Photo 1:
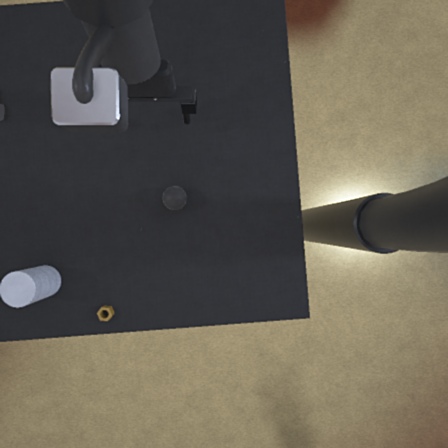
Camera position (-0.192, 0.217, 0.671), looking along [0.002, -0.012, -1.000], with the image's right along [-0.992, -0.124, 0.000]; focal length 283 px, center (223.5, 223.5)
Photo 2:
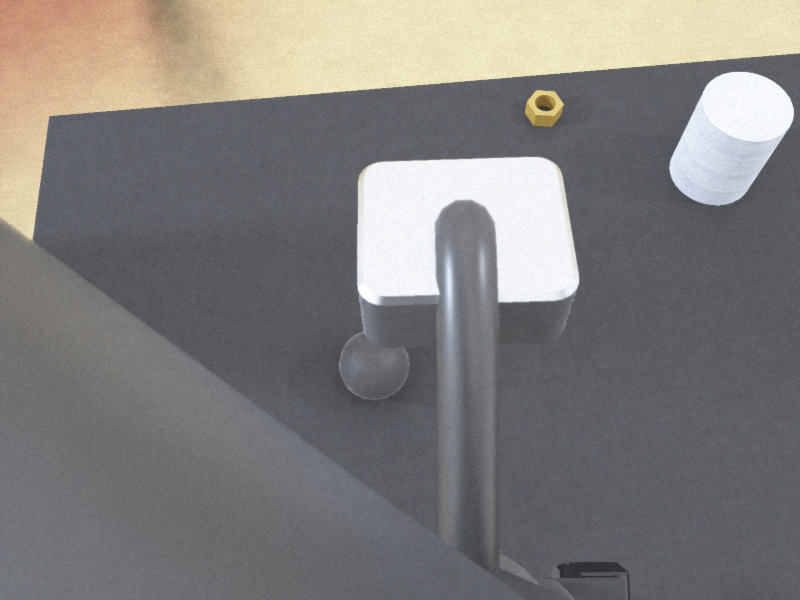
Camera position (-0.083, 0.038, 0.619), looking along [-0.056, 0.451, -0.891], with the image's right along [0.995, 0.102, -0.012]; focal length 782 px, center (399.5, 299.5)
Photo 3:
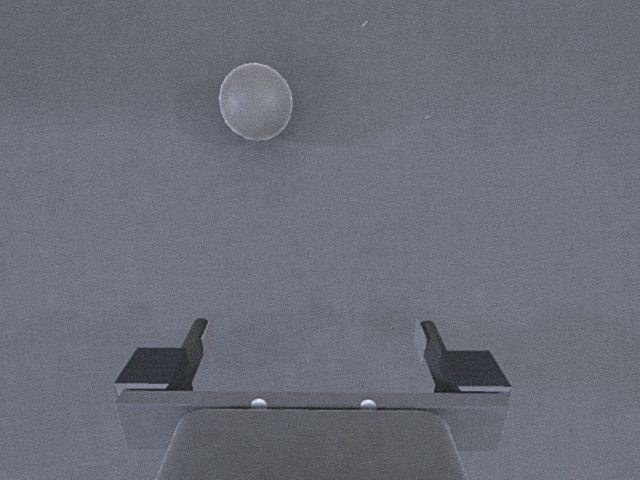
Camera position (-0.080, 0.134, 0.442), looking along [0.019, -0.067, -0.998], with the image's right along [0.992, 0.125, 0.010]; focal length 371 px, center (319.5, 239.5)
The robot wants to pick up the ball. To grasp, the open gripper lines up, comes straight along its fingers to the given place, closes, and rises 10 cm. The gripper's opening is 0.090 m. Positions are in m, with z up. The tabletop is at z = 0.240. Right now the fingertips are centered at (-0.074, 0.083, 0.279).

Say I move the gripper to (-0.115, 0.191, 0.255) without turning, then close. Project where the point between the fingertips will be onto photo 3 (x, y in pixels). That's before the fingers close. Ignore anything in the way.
(259, 89)

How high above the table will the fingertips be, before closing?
0.015 m

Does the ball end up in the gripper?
Yes

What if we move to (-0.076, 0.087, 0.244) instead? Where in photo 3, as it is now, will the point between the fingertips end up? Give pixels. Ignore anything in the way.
(313, 302)

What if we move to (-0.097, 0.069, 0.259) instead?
(266, 337)

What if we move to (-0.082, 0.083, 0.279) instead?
(297, 326)

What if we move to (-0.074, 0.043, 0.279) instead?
(303, 414)

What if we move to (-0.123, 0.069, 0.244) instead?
(222, 323)

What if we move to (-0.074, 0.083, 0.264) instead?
(314, 319)

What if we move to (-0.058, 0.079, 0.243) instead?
(343, 320)

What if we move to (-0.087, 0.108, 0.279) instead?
(292, 271)
